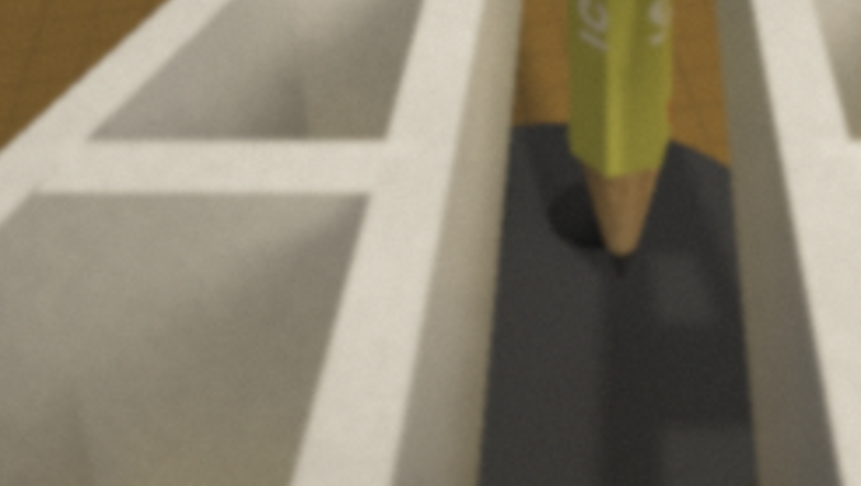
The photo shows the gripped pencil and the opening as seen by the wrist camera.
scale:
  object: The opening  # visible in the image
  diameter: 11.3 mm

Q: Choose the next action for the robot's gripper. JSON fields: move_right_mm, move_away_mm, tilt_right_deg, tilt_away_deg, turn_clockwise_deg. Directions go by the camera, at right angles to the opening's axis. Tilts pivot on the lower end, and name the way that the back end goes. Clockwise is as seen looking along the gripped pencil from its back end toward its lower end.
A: {"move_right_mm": -2.7, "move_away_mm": 11.9, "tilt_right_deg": 0, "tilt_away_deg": 0, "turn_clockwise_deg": 0}
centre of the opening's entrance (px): (596, 213)
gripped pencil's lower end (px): (621, 274)
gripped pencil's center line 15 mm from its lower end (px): (620, 164)
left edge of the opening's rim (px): (548, 213)
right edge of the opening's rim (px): (644, 213)
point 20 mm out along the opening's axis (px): (595, 73)
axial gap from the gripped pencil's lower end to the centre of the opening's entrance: 3 mm
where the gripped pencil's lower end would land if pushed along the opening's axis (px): (621, 293)
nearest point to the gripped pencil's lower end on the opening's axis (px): (596, 194)
